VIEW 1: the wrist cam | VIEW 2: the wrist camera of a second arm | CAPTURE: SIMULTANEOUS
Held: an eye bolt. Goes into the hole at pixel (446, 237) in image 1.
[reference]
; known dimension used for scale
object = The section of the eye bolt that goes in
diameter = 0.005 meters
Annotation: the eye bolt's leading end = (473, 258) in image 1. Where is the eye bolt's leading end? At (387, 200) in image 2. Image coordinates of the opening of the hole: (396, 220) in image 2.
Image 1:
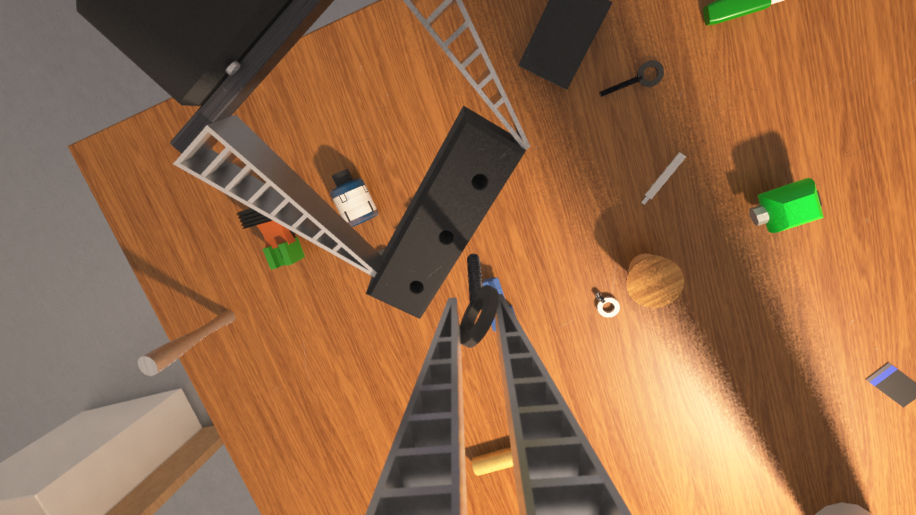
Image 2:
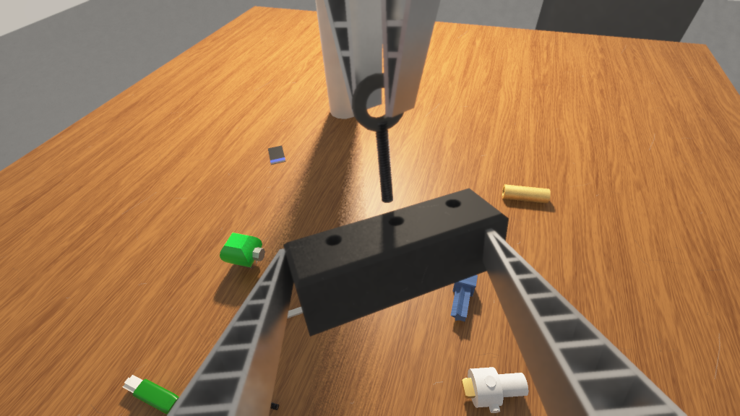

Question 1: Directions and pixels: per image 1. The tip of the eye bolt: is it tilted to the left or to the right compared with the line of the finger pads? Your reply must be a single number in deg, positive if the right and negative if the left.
0
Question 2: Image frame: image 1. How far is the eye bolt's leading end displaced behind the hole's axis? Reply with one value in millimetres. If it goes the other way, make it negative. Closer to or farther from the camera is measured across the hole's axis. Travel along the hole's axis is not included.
9
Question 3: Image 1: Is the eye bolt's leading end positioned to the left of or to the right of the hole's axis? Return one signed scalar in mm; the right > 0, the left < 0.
10
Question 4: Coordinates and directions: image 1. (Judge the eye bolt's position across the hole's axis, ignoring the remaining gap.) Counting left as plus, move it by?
10 mm
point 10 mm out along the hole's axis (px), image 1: (445, 248)
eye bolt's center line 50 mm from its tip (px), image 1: (479, 334)
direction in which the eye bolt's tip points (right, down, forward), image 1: [-0.01, -0.43, 0.90]
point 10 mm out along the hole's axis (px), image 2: (394, 198)
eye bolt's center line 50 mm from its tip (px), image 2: (377, 74)
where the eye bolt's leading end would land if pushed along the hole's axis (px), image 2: (387, 203)
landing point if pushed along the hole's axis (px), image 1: (473, 257)
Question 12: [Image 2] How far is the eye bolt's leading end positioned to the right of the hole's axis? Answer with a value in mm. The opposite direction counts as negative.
-3
